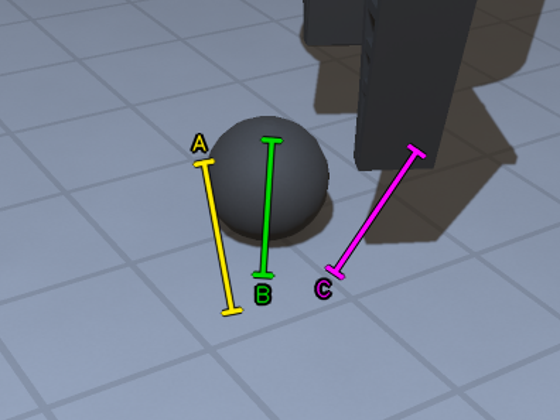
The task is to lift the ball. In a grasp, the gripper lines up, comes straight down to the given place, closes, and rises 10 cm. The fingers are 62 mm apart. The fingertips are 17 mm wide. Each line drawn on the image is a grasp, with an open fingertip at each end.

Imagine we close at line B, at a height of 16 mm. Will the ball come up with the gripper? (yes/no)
yes
